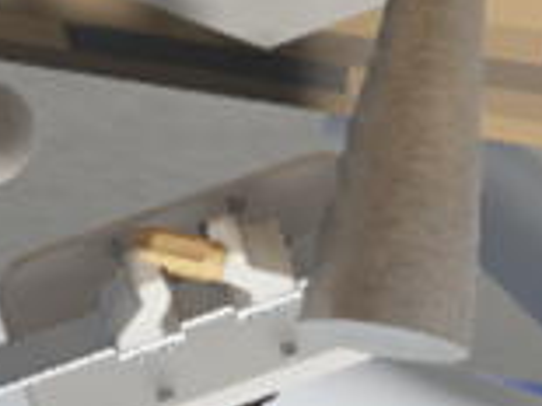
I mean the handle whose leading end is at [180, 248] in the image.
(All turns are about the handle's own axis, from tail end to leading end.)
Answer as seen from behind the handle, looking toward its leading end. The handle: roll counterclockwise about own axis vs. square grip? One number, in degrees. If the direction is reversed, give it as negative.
32
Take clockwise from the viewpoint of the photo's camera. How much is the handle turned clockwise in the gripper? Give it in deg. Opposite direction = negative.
32
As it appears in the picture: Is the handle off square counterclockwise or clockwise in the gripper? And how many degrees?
clockwise, 32°
